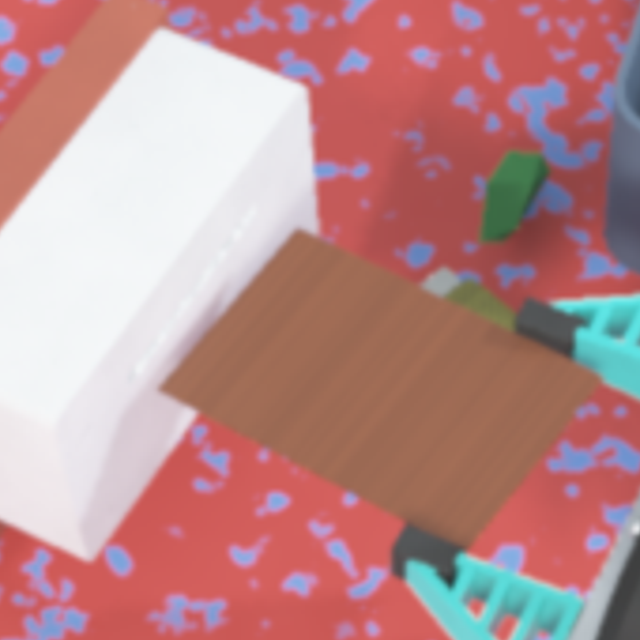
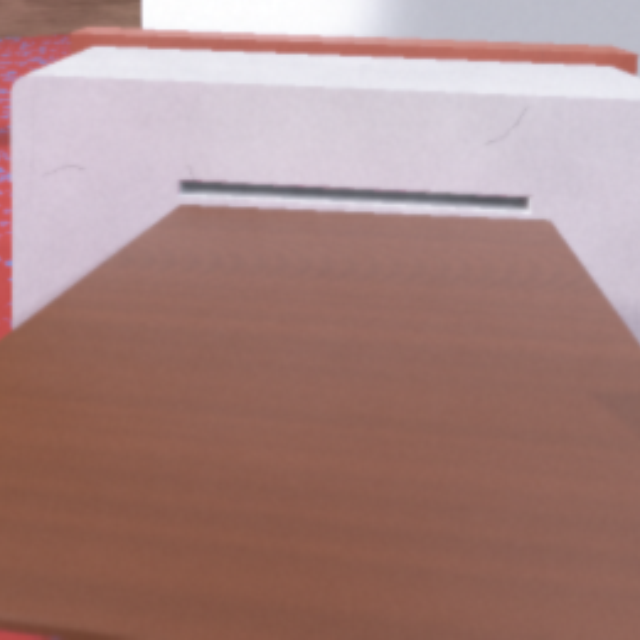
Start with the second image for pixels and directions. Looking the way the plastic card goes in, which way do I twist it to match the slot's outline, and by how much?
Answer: Clockwise, 2°

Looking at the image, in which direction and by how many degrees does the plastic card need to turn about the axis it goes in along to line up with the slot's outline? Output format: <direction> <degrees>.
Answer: clockwise 2

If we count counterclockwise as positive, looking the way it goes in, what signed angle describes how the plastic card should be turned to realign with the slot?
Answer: -2°

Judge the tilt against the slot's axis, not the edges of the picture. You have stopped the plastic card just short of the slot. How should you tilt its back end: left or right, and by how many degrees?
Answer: Right, 5°

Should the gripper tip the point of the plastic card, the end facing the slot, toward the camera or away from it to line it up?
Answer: Toward the camera

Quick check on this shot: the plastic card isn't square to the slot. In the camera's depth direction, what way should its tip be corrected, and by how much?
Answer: Toward the camera, 6°

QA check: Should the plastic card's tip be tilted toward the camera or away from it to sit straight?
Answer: The tip should be tilted 6° toward the camera.
